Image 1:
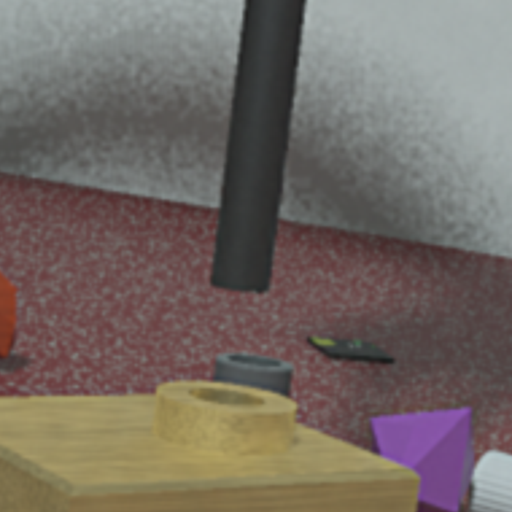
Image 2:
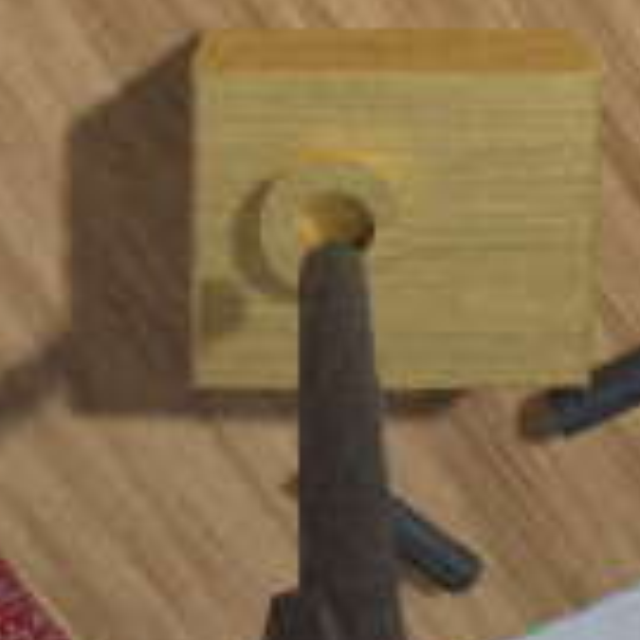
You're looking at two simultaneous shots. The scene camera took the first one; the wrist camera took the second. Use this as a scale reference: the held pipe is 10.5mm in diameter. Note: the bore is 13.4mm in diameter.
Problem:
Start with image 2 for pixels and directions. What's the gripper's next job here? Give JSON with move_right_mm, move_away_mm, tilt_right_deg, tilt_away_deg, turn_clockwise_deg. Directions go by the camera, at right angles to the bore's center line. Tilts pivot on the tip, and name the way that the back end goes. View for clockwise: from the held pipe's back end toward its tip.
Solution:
{"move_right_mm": 0.5, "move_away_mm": -0.9, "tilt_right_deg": 0, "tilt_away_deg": 0, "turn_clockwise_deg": 0}
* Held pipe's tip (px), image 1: [239, 287]
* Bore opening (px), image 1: [226, 397]
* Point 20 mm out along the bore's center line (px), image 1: [241, 284]
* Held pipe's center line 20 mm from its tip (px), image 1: [254, 172]
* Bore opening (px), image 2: [334, 229]
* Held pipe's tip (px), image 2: [333, 271]
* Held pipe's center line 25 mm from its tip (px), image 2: [336, 326]
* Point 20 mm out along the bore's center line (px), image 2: [336, 267]
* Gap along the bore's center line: 19.2 mm
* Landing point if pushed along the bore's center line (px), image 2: [331, 234]
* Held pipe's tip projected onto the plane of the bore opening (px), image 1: [225, 395]
